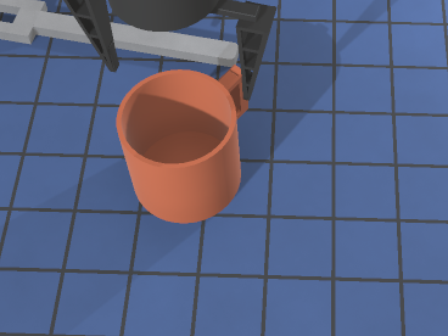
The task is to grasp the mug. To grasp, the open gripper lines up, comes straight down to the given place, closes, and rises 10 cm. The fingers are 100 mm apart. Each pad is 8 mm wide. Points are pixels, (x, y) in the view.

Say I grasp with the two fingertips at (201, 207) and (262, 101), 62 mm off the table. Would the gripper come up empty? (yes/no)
yes
